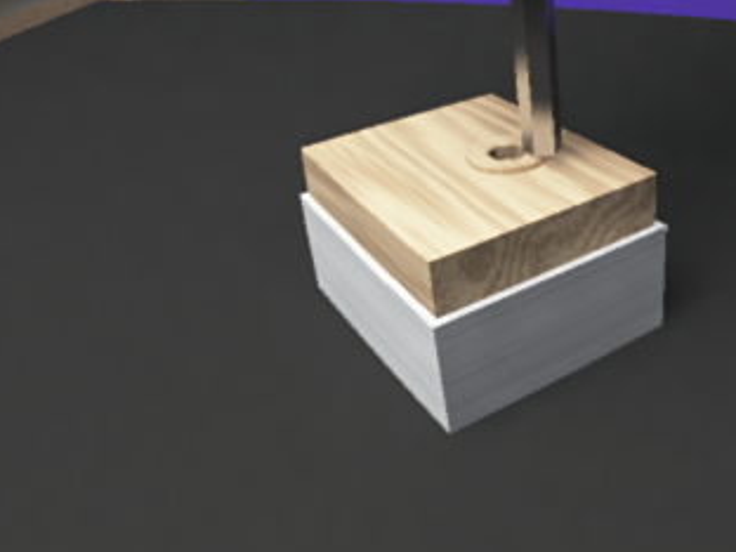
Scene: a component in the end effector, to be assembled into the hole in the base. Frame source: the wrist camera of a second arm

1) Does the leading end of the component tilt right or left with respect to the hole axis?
Right
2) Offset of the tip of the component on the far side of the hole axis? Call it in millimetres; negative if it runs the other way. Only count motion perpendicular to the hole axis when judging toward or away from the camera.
-1.9
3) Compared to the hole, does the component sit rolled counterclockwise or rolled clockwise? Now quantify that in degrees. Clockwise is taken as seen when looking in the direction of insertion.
Can't tell exactly from this view: somewhere between 7 deg clockwise and 21 deg counterclockwise. A closer look or another angle would help.
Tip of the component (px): (542, 150)
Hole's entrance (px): (507, 150)
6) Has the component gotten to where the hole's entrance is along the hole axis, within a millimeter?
Yes
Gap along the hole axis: 0.5 mm
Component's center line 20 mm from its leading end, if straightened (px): (539, 67)
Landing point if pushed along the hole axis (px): (542, 152)
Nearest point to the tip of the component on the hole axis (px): (507, 148)
